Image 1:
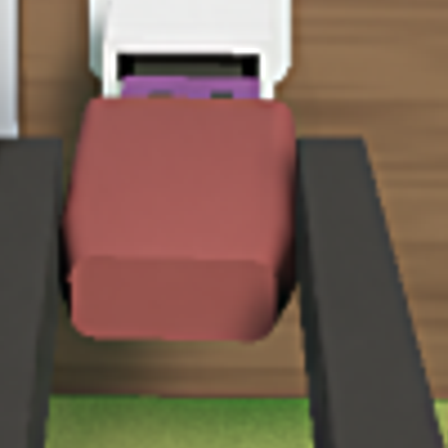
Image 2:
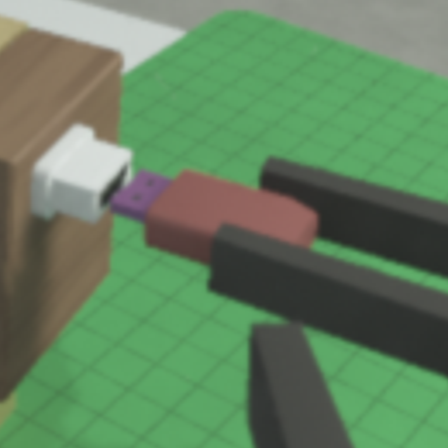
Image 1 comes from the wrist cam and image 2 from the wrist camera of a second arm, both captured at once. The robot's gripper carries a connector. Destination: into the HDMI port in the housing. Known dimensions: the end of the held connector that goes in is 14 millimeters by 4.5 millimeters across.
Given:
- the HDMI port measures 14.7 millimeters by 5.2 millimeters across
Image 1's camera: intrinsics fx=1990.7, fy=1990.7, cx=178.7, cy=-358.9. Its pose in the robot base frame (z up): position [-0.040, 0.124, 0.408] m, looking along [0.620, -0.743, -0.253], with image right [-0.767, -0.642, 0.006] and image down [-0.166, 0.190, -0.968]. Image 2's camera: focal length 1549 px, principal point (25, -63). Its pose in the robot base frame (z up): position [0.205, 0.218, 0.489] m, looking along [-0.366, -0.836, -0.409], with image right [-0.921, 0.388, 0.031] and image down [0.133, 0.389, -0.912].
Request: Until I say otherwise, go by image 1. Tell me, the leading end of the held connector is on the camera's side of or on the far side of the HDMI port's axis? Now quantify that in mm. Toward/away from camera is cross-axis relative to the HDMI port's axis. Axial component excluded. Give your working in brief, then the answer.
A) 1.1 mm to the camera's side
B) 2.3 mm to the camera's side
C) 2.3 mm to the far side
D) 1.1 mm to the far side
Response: Image 1: tip at (193, 96), HDMI port at (188, 75)
Image 2: tip at (124, 193), HDMI port at (113, 186)
Let g be the gap along the axis, d the offset away from image 1's camera, and s the offset to the right in image 1
s ≈ 0.5 mm
In image 1 it looks 2.1 mm out along the axis: 0.45 g + 0.89 d = 2.1
In image 2 it looks 2.7 mm out along the axis: 0.95 g + 0.19 d + 0.27 s = 2.7
Solving: g = 2.5 mm, d = 1.1 mm
Answer: D
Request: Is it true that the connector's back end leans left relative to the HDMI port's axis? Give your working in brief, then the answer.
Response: Tip at (193, 96)
30 mm back along its center line: (177, 248)
If it were straight, that would be at (191, 259)
The difference has a component of 14.0 px left
At about 11.46 px/mm, that's 14.0 / 11.46 = 1.2 mm
Its back end leans asin(1.2 / 30) = 2° that way, so its tip points right
Answer: yes
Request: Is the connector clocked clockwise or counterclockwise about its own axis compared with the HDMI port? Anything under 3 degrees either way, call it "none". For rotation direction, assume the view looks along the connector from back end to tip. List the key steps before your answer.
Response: Across its tip, its midline runs from (124, 95) to (261, 98)
Matched to the HDMI port, that would run from (124, 94) to (261, 98)
So it's rolled about 0°
Answer: none
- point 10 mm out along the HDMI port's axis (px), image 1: (188, 122)
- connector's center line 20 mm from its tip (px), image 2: (214, 221)
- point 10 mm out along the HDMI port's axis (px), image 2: (158, 200)
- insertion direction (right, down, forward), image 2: [-0.88, -0.22, 0.42]
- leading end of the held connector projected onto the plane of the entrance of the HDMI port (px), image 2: (113, 190)
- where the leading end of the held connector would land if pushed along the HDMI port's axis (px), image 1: (193, 85)
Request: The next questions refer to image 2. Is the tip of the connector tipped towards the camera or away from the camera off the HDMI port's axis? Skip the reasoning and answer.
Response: away
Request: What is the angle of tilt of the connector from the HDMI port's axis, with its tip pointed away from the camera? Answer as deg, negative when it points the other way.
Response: 3
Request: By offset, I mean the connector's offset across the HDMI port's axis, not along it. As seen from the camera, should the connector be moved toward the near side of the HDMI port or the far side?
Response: near
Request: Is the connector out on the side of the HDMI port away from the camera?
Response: Yes
